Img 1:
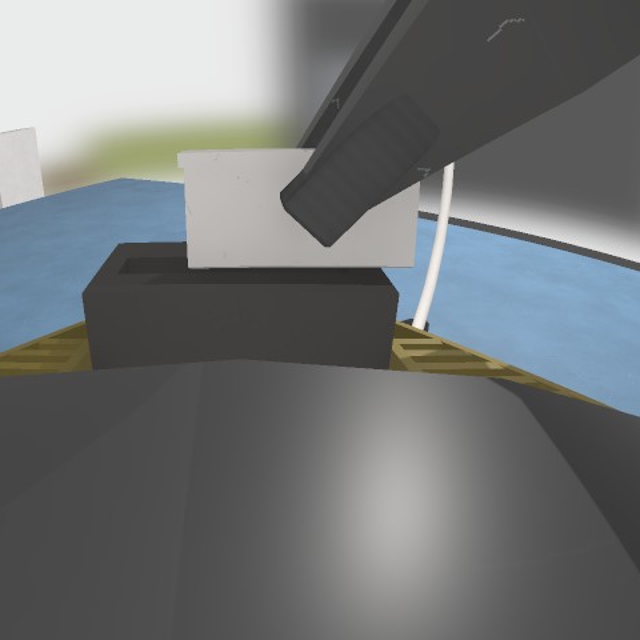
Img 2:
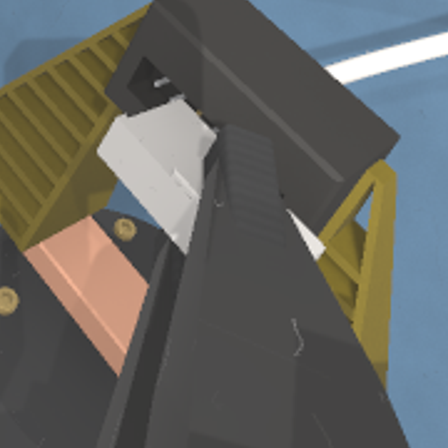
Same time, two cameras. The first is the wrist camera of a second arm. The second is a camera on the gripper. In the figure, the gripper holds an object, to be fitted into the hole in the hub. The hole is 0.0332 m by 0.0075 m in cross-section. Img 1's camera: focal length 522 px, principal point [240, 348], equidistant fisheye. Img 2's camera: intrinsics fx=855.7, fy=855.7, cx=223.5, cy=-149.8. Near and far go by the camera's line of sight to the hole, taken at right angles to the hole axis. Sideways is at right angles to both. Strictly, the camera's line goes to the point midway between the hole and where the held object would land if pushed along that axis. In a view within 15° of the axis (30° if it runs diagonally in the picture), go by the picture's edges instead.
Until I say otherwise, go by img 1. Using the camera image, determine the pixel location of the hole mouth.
[233, 264]

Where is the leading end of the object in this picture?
[300, 261]

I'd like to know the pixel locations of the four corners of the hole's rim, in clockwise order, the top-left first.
[127, 257], [341, 257], [350, 273], [117, 274]

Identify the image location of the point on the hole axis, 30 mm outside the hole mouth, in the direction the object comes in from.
[233, 55]

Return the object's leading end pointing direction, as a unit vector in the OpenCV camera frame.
[0.02, 0.91, 0.42]

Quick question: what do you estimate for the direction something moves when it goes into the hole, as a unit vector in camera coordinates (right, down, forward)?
[0.00, 0.88, 0.47]

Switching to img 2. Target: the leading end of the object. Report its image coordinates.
[240, 183]

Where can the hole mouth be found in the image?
[200, 138]

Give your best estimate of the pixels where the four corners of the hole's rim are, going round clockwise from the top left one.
[144, 54], [284, 196], [262, 229], [126, 87]

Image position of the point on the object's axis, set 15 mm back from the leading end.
[185, 214]

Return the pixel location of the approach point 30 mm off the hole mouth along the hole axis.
[72, 205]

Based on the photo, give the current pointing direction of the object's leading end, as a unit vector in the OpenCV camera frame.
[0.55, 0.02, 0.84]

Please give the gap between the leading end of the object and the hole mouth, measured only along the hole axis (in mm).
0.6 mm

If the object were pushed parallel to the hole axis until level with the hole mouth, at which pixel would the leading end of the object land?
[242, 182]

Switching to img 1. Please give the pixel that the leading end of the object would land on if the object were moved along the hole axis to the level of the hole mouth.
[300, 265]

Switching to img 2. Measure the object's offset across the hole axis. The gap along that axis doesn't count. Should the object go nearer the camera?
No

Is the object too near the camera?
Yes

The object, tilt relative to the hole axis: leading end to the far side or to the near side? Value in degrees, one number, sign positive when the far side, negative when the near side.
+2

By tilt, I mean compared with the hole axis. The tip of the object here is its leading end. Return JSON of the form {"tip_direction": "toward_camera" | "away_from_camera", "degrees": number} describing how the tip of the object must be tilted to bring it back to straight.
{"tip_direction": "toward_camera", "degrees": 2}

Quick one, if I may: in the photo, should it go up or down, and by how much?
Up, 9.2 mm

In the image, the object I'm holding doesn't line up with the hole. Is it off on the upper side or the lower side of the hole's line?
lower

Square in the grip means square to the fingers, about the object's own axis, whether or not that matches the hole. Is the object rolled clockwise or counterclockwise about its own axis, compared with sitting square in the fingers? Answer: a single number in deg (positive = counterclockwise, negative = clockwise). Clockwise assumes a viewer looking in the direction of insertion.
0
